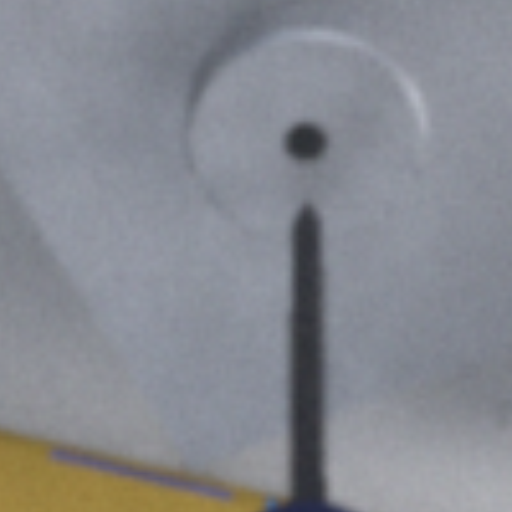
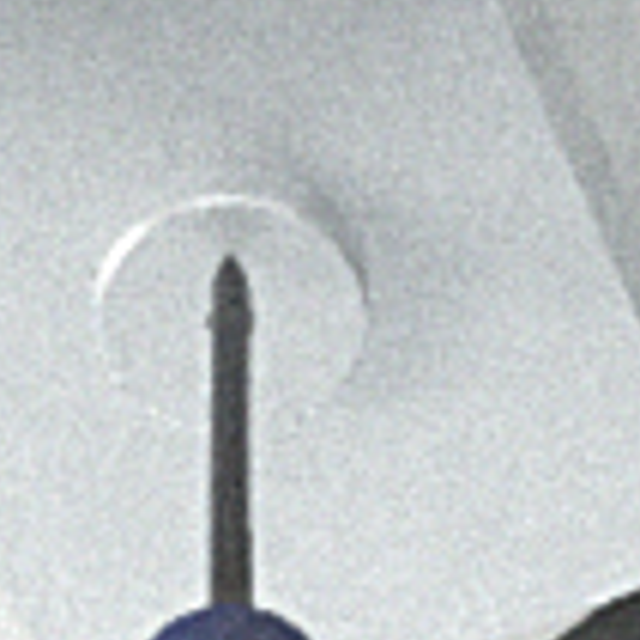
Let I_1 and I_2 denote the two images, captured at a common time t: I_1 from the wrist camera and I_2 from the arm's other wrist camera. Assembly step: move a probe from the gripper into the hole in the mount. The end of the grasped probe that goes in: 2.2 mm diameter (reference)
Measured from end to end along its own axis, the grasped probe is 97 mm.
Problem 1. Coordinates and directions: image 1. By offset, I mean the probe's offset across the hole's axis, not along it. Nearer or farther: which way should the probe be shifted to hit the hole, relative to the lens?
Nearer
